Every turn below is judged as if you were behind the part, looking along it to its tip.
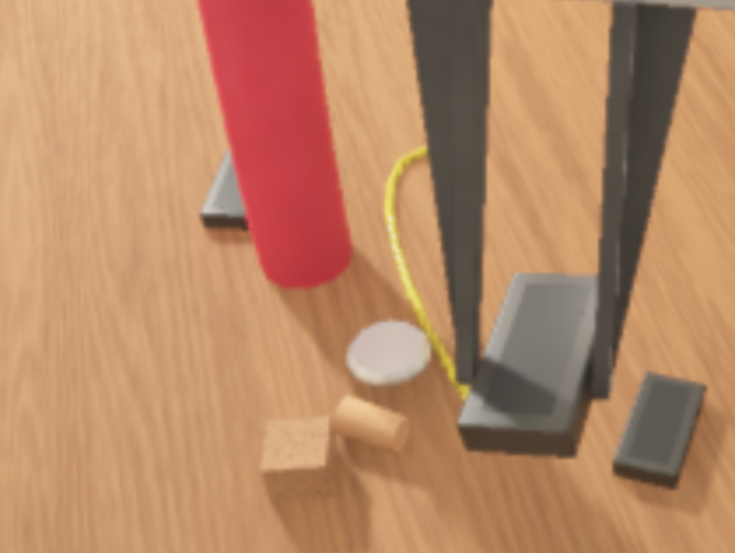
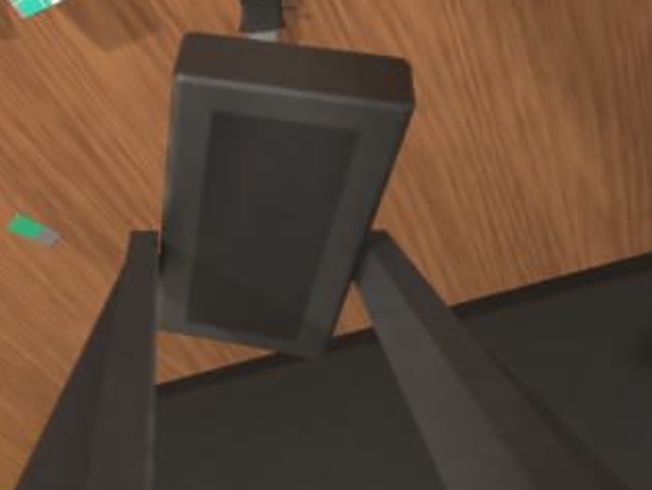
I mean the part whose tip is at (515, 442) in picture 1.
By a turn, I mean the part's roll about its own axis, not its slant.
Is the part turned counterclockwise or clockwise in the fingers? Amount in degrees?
9 degrees clockwise
